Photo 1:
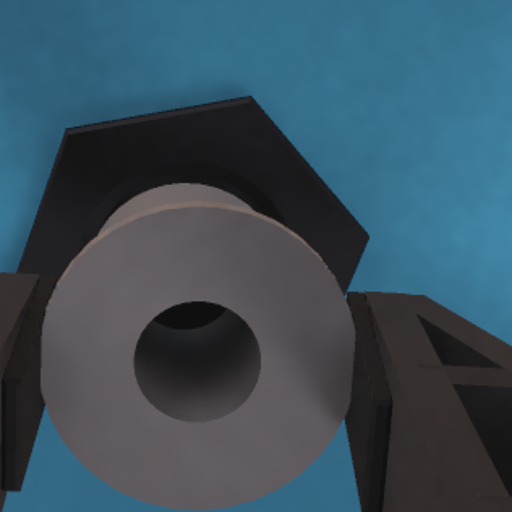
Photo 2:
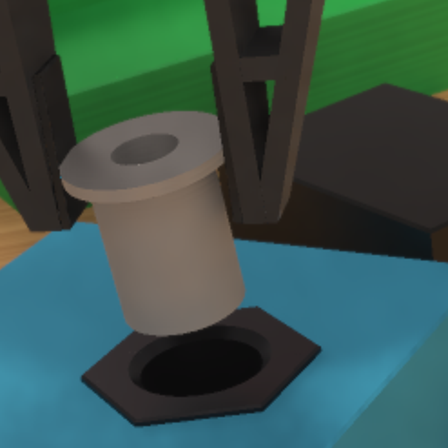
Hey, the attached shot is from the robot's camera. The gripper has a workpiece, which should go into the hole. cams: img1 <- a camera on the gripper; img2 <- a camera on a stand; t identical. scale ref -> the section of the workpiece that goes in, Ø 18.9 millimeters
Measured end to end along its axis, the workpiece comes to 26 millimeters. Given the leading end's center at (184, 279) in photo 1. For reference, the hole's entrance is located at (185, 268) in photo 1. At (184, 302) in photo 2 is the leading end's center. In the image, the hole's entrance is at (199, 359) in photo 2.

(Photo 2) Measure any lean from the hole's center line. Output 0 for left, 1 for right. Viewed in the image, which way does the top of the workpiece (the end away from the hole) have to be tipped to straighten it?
1
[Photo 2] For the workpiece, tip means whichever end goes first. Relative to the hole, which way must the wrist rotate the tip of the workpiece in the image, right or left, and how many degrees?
Left, 5 degrees
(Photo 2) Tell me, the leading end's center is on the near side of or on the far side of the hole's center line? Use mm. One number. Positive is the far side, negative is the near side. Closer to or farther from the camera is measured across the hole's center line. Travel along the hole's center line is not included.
-2.4
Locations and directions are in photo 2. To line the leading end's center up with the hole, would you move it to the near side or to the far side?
far side
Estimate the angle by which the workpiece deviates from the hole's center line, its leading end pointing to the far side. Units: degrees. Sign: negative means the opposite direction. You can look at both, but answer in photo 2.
+2
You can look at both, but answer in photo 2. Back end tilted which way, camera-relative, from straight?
Toward the camera.
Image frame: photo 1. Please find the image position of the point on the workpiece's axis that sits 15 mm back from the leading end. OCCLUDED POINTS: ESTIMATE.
(191, 323)
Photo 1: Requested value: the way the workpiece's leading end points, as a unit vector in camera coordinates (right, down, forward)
[0.04, -0.25, 0.97]
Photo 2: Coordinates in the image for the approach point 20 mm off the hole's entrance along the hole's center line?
(180, 243)
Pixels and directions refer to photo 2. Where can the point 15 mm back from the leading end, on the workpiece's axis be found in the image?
(161, 215)
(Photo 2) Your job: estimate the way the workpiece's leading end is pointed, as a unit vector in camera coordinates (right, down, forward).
[0.21, 0.86, 0.46]
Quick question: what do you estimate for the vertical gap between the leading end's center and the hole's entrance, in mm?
11.3
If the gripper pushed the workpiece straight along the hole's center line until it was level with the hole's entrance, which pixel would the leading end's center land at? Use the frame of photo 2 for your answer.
(195, 367)
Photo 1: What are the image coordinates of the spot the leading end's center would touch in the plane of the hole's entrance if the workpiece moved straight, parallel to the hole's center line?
(187, 245)
